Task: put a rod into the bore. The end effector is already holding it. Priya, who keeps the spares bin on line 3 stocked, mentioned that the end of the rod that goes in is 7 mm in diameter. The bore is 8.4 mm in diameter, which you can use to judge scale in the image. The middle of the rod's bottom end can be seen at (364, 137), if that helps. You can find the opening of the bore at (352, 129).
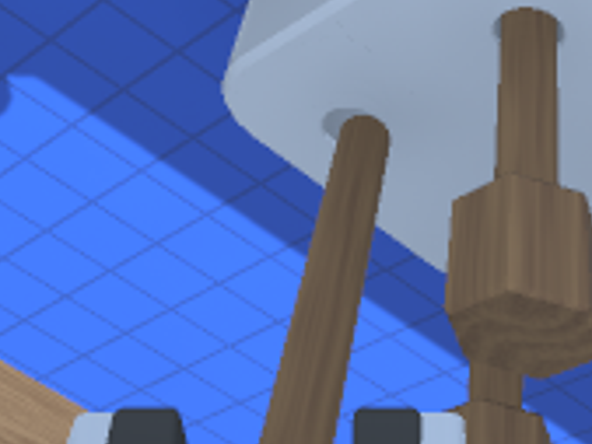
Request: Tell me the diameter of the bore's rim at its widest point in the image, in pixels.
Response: 61 px
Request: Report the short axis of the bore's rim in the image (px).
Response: 39 px
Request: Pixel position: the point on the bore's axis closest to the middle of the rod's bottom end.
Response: (350, 144)
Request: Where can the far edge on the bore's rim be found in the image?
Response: (349, 148)
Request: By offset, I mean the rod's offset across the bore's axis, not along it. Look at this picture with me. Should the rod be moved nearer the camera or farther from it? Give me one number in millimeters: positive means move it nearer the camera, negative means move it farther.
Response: -2 mm
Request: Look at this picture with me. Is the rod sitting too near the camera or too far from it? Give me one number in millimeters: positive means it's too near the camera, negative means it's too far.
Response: +2 mm
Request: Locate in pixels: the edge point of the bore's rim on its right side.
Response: (382, 135)
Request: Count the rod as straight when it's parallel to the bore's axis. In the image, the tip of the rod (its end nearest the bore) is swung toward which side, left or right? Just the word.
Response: right
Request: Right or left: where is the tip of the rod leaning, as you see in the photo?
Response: right
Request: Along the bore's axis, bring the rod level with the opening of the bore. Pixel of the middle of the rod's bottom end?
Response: (367, 123)
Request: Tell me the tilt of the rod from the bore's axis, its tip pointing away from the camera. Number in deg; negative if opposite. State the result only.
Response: +16
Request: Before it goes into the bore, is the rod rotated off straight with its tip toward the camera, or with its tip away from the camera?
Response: It's rotated with its tip away from the camera.
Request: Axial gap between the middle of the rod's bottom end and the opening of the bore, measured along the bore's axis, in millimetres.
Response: 2 mm
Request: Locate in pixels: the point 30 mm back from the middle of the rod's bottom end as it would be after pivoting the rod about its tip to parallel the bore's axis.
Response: (317, 415)
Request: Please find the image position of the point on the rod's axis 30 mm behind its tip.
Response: (315, 360)
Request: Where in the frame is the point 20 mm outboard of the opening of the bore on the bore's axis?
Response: (322, 294)
